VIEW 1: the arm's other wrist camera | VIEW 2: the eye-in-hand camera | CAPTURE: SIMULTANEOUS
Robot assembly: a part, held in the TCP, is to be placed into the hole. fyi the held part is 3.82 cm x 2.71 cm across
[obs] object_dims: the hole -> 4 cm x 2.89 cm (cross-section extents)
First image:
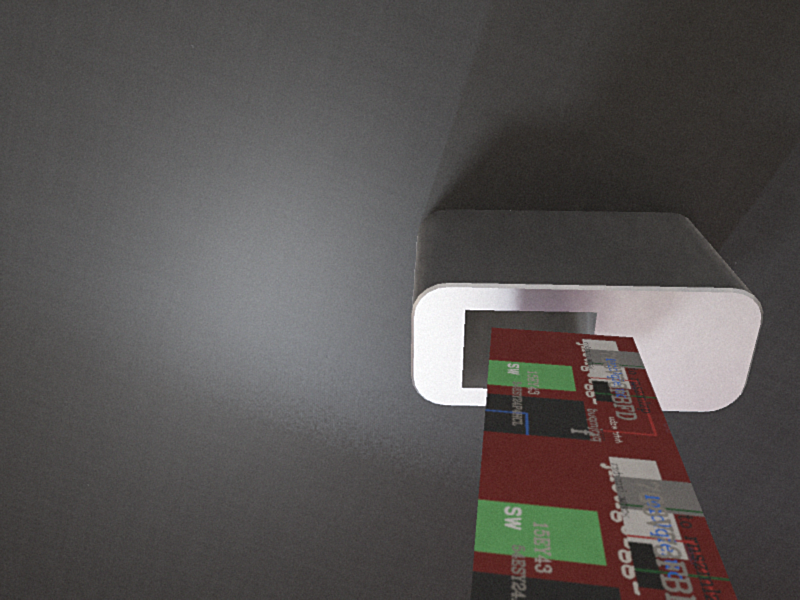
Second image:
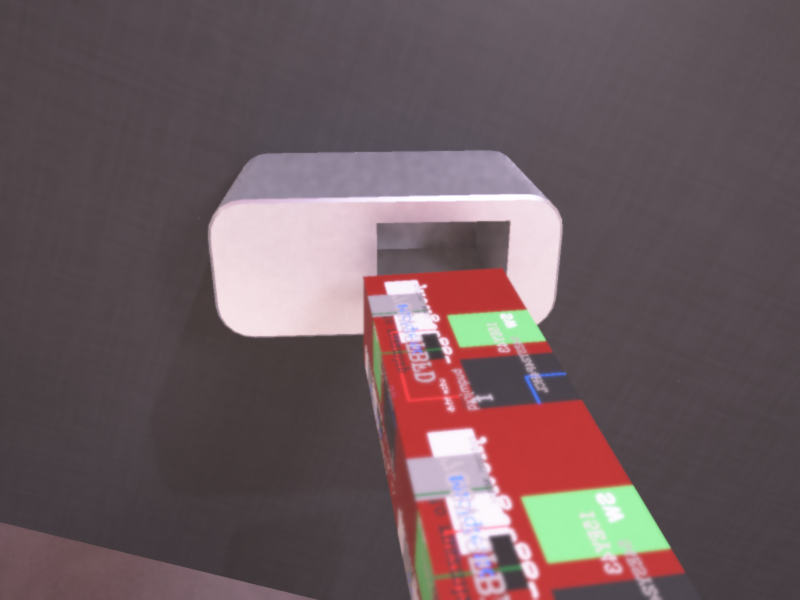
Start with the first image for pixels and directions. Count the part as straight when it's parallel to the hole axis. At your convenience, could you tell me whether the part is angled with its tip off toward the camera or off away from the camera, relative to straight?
Away

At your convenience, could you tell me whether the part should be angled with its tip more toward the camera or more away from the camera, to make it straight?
Toward

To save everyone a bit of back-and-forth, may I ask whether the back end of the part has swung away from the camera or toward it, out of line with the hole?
Toward

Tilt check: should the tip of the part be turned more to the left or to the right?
left

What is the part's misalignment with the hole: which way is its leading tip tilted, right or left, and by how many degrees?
Right, 3 degrees

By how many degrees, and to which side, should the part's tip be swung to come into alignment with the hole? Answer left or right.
3 degrees, left

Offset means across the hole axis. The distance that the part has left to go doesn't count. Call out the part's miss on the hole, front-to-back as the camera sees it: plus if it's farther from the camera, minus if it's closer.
-3.8 mm

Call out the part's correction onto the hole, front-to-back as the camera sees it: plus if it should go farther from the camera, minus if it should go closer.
+3.8 mm

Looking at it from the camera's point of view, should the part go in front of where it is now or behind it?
behind

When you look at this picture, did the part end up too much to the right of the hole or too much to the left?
right

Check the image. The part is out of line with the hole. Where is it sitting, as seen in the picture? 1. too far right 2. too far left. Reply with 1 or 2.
1

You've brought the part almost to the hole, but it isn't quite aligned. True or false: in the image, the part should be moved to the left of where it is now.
True
